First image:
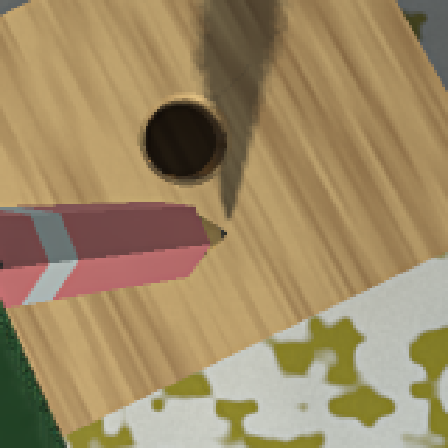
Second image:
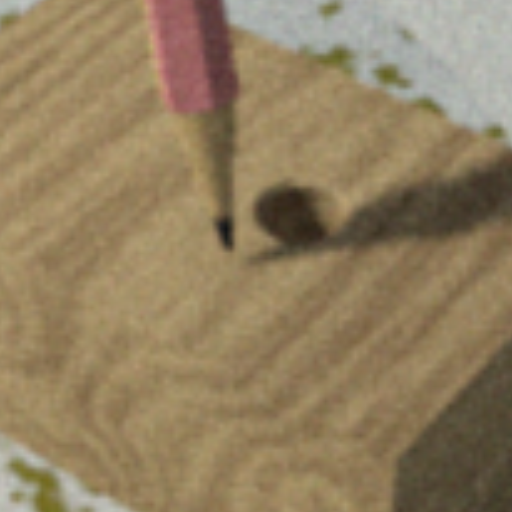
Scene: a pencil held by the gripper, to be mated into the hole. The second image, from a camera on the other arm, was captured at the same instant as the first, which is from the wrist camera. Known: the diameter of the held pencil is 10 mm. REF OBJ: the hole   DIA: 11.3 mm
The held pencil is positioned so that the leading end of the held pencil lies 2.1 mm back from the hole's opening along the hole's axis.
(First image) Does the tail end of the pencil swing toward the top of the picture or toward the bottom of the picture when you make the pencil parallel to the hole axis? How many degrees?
1° down
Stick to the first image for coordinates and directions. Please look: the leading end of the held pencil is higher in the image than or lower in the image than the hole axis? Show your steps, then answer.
Leading end at (222, 233), hole at (185, 139)
Gap along the axis ≈ 2.1 mm
Pushed straight in, it lands at (222, 232)
Its miss has a component of 93.2 px toward the bottom of the picture
Scale that way ≈ 7.38 px/mm
Offset = 93.2 / 7.38 = 12.6 mm
=> lower
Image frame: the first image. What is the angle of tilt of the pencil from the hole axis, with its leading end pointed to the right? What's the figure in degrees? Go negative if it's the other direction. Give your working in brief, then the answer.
Leading end at (222, 233)
50 mm back along its center line: (80, 248)
If it were straight, that would be at (245, 259)
The difference has a component of 165.0 px to the left
At about 9.63 px/mm, that's 165.0 / 9.63 = 17.1 mm
Its tail end leans asin(17.1 / 50) = 20° that way, so its leading end points to the right
=> 20
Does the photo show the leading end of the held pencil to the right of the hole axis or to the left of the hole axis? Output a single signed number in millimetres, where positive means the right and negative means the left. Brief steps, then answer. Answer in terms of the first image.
Leading end at (222, 233), hole at (185, 139)
Gap along the axis ≈ 2.1 mm
Pushed straight in, it lands at (222, 232)
Its miss has a component of 33.9 px to the right
Scale that way ≈ 7.44 px/mm
Offset = 33.9 / 7.44 = 4.6 mm
=> 4.6
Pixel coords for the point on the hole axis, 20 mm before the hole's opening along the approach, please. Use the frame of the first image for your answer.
(189, 138)
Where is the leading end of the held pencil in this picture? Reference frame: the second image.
(228, 250)
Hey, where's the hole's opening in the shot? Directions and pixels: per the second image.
(301, 210)
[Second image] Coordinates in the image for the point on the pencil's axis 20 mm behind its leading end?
(201, 102)
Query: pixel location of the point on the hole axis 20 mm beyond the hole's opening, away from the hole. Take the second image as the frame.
(301, 89)
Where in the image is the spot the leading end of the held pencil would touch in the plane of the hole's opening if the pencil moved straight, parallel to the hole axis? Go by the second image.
(228, 262)
